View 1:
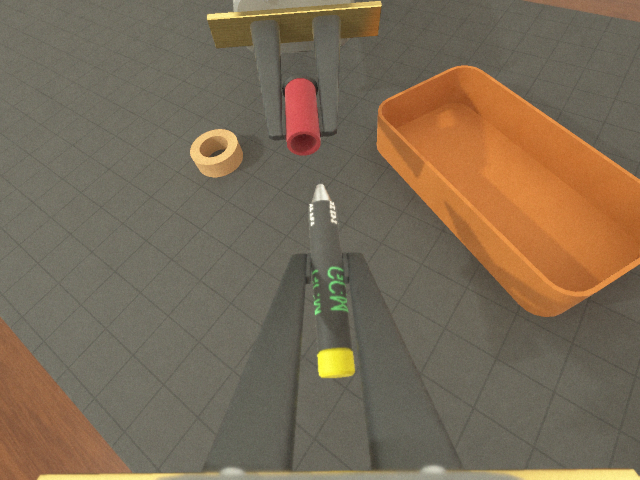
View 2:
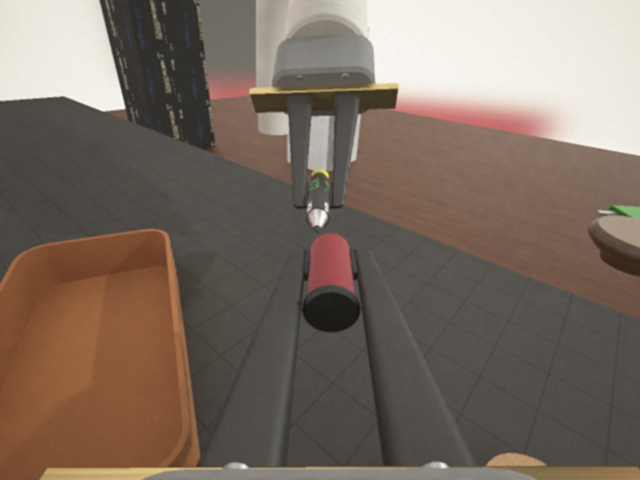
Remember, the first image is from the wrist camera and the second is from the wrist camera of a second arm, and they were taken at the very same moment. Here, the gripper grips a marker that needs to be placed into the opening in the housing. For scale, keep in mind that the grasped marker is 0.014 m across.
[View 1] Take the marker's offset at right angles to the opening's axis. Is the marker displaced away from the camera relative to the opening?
Yes
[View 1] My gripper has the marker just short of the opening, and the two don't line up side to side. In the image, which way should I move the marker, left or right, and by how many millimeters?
Left, 7 mm
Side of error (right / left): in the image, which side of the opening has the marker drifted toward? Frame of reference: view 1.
Right
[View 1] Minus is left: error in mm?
7 mm
